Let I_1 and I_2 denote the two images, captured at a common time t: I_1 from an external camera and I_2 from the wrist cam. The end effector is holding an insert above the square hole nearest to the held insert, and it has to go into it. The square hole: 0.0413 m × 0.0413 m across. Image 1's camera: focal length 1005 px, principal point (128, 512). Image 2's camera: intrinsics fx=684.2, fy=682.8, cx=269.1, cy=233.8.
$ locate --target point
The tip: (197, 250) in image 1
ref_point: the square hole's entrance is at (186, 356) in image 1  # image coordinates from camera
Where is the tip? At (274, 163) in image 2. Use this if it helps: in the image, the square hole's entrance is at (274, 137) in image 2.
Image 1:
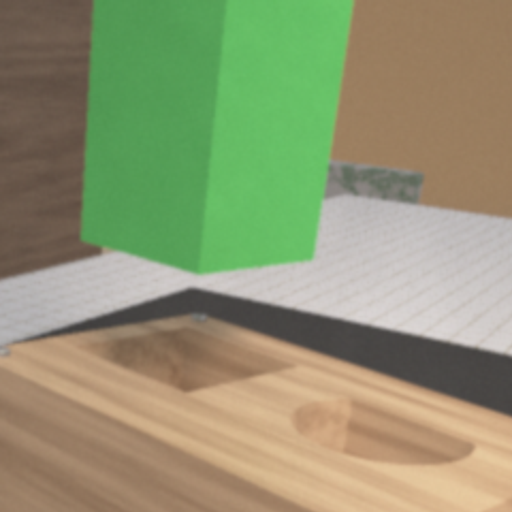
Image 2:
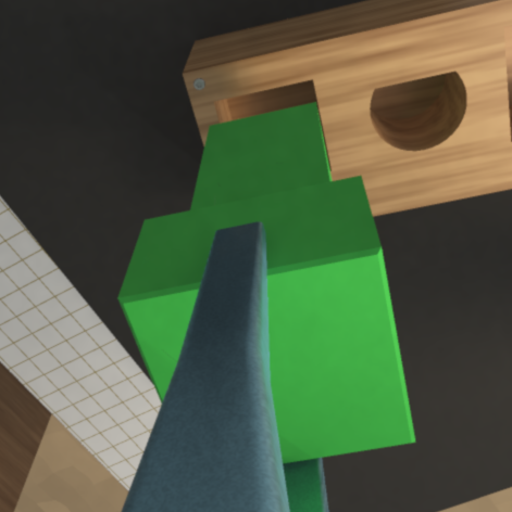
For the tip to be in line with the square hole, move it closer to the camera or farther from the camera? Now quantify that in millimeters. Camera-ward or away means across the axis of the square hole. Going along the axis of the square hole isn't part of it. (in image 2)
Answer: Farther, 0.1 mm

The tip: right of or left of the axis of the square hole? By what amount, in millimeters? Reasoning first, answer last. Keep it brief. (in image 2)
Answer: Tip at (274, 163), square hole at (274, 137)
Gap along the axis ≈ 26.9 mm
Pushed straight in, it lands at (274, 137)
Its miss has a component of 0.2 px left
Scale that way ≈ 2.39 px/mm
Offset = 0.2 / 2.39 = 0.1 mm
=> Left, 0.1 mm

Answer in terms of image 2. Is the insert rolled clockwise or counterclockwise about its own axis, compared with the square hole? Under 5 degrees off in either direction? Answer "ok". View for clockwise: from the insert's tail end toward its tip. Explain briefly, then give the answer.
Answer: Across its tip, its midline runs from (223, 173) to (326, 152)
Matched to the square hole, that would run from (223, 173) to (326, 152)
So it's rolled about 0°
=> ok
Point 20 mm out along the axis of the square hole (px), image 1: (194, 278)
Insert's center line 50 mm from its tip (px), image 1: (220, 24)
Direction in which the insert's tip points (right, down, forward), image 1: [-0.07, 0.90, 0.43]
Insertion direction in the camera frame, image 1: [-0.07, 0.90, 0.43]
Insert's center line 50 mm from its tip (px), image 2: (275, 225)
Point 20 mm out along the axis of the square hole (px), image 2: (274, 156)
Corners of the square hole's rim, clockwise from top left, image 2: (213, 101), (313, 79), (331, 171), (238, 190)
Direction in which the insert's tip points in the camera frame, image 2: [0.00, -0.49, 0.87]
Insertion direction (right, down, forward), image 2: [0.00, -0.49, 0.87]
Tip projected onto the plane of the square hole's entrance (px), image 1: (186, 356)

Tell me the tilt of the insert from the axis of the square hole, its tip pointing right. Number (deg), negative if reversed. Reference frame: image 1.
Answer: 0

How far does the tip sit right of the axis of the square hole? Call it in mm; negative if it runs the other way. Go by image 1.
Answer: 0.0
